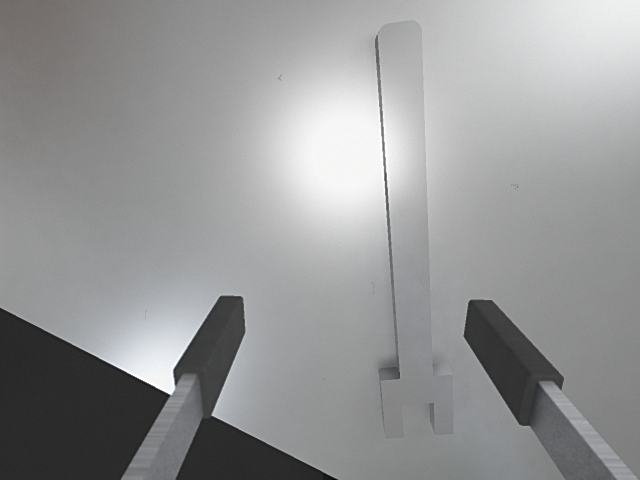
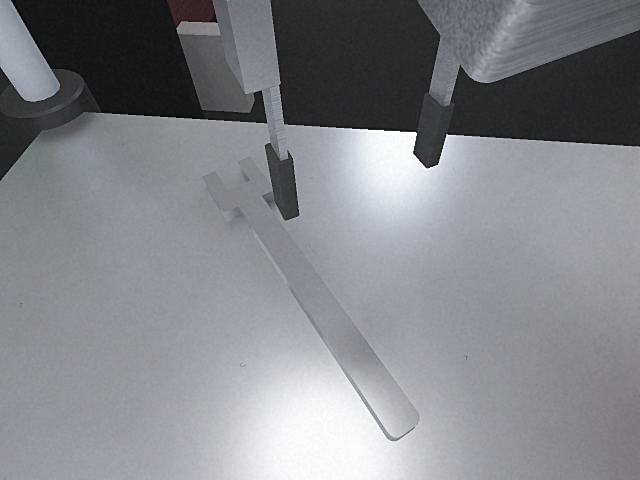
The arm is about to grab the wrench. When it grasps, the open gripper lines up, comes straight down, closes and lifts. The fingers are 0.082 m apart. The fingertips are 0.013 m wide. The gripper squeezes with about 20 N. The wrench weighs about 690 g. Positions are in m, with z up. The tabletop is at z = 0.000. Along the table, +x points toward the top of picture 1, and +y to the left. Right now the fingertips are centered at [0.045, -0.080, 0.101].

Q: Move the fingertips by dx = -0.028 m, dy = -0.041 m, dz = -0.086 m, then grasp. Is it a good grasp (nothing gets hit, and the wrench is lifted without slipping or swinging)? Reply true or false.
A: false
